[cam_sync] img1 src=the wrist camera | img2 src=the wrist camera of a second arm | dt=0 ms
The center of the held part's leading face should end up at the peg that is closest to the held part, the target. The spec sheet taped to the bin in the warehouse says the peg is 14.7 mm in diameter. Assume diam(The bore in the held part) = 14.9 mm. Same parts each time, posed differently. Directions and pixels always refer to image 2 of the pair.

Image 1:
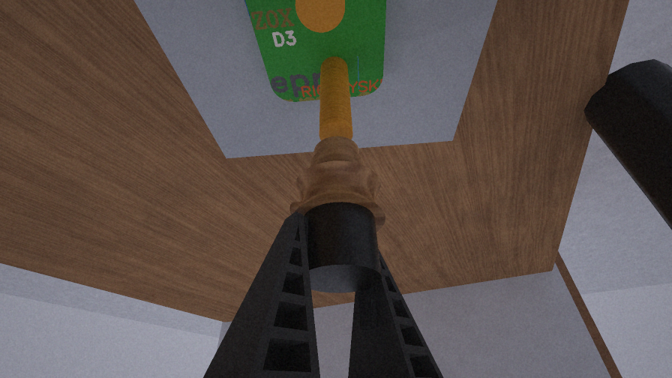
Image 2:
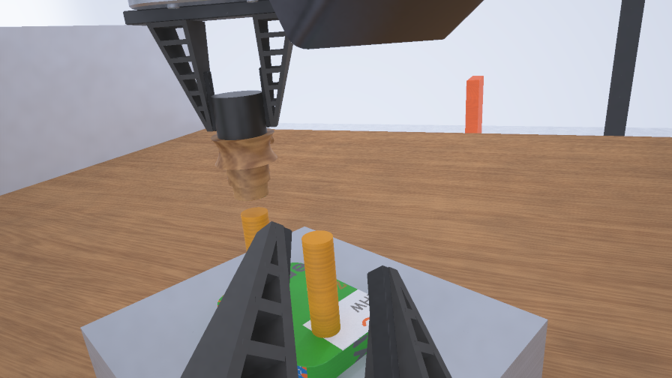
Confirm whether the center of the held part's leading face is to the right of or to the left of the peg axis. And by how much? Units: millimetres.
0 mm
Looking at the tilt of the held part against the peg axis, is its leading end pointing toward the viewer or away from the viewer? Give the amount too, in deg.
0°
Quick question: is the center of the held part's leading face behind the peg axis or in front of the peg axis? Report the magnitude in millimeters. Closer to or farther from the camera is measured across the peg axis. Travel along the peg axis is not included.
0 mm
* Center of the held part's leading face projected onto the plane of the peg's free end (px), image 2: (254, 212)

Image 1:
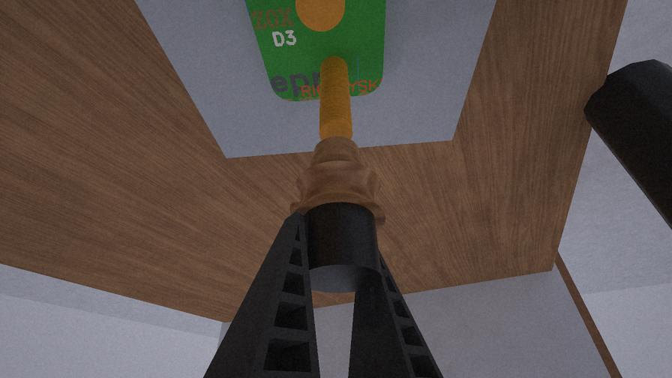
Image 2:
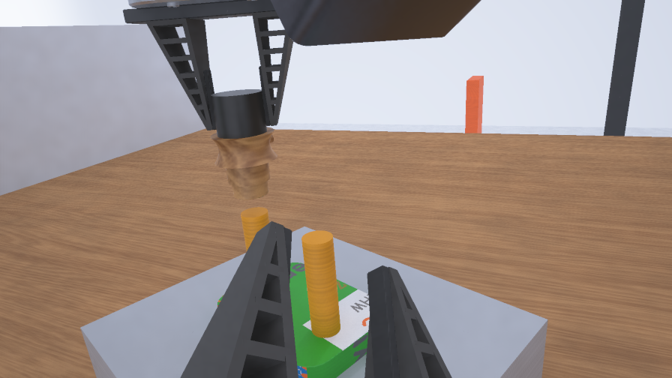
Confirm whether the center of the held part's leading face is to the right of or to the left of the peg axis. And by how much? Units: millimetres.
0 mm
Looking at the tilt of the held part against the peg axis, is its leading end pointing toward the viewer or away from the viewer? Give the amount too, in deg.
0°
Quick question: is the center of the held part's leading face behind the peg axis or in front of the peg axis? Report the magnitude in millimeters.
0 mm
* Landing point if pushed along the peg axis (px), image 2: (254, 212)

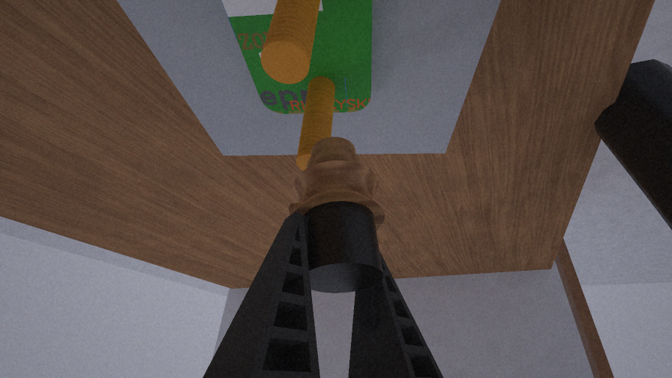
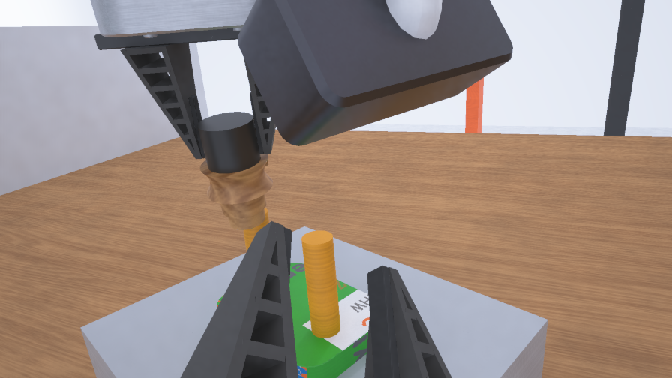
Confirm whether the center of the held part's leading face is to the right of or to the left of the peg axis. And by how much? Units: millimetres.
4 mm left
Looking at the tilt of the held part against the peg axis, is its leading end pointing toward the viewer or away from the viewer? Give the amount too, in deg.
9° away
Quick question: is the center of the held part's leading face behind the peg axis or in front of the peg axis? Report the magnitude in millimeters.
14 mm in front
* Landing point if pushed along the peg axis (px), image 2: (248, 223)

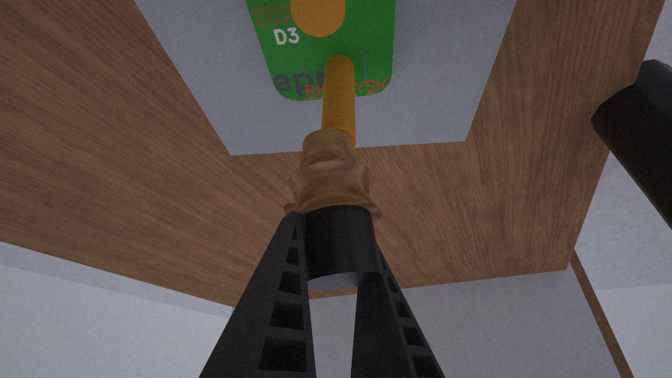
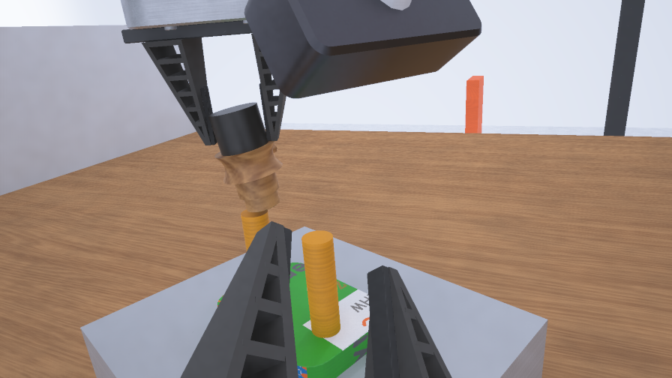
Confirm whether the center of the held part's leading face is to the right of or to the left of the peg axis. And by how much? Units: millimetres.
6 mm right
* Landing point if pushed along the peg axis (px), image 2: (264, 210)

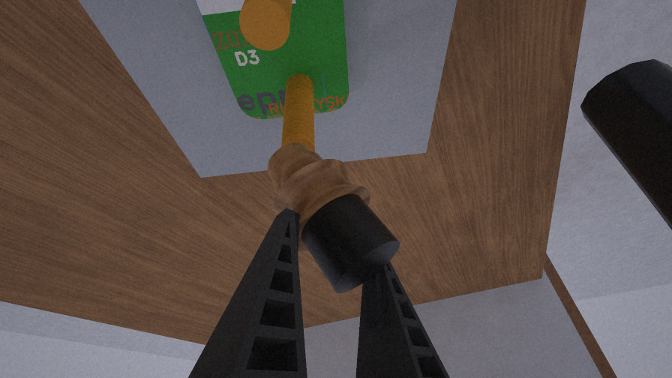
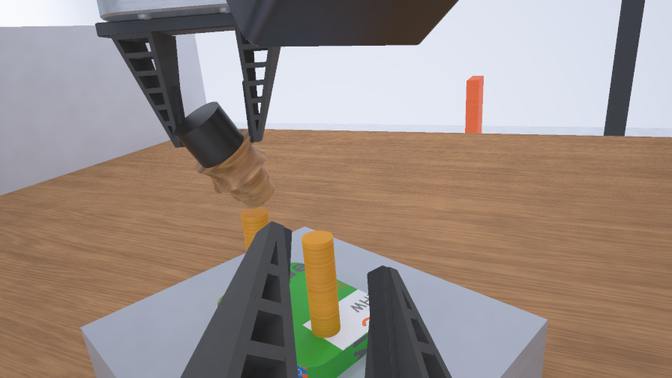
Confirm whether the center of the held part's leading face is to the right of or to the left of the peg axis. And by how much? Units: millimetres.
4 mm right
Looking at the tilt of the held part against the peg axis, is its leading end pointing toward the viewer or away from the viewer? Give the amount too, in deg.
13° away
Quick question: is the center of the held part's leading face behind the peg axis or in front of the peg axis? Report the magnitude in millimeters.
1 mm in front
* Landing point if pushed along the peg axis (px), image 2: (262, 211)
